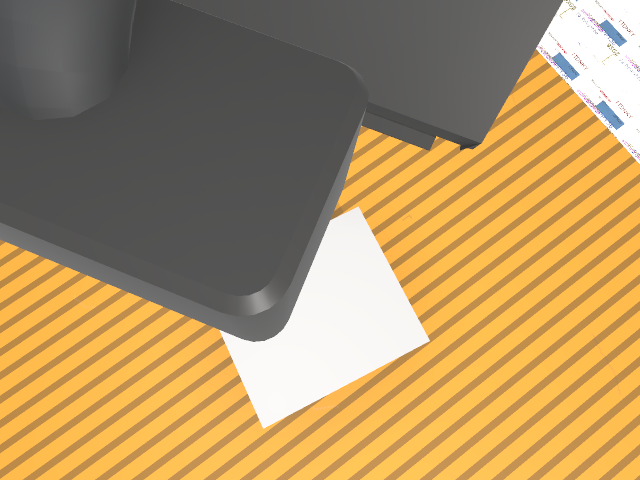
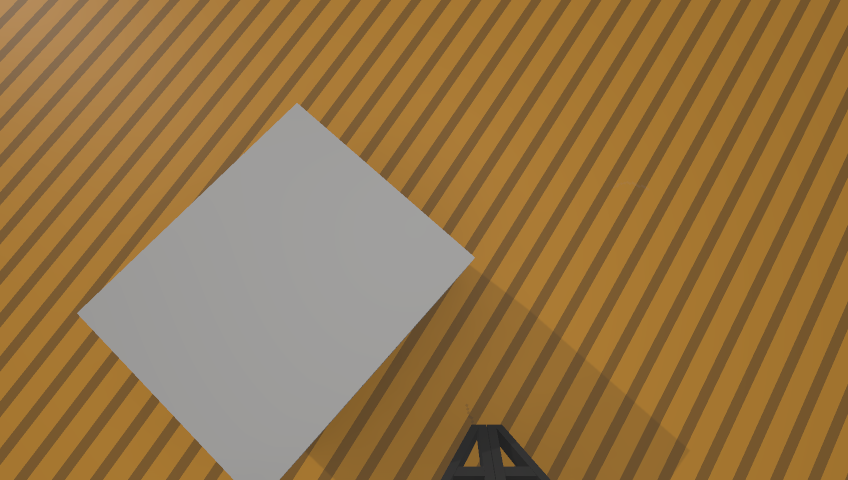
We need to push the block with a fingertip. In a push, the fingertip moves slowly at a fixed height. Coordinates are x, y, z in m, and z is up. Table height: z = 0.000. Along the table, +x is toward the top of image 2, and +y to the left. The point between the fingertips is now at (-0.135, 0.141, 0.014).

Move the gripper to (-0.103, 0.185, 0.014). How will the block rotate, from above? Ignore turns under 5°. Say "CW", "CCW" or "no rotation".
no rotation

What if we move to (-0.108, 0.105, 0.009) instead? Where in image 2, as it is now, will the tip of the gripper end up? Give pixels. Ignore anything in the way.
(603, 327)
